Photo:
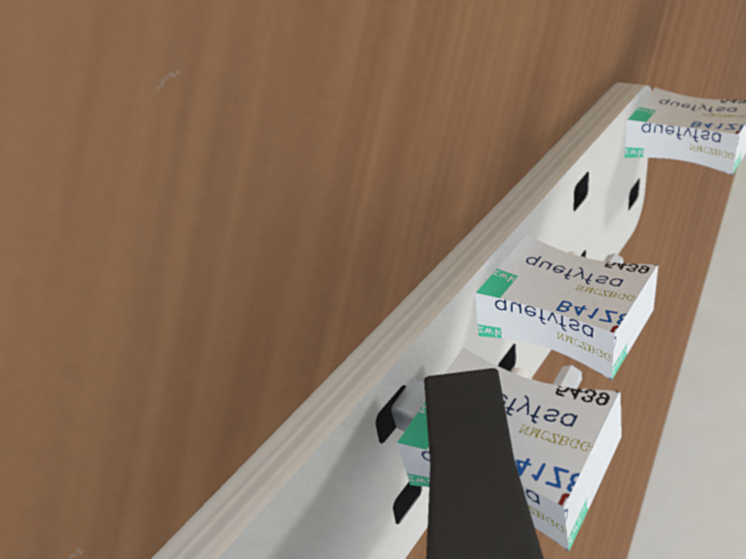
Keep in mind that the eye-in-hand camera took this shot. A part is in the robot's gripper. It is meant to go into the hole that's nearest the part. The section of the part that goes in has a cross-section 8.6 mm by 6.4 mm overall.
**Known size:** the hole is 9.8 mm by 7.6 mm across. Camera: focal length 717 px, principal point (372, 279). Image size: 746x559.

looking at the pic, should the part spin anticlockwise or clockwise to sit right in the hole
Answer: clockwise

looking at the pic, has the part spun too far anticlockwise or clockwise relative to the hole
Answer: anticlockwise

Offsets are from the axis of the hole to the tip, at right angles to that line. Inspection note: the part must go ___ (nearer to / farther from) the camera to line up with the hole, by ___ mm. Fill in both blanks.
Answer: Nearer to, 2 mm

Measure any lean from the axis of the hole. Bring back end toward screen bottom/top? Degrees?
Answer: Toward screen bottom, 2.8°

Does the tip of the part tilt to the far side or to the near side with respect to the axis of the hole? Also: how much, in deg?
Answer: far side, 1.2 degrees

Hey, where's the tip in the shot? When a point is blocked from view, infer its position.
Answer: (405, 403)

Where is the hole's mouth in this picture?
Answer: (393, 414)

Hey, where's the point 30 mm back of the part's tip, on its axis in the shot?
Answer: (558, 456)

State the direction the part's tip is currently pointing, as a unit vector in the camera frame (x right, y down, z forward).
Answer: [-0.81, -0.20, 0.55]

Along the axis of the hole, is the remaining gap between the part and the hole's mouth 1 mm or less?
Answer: yes

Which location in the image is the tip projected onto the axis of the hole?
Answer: (394, 414)

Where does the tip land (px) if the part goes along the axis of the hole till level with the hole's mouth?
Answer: (403, 402)
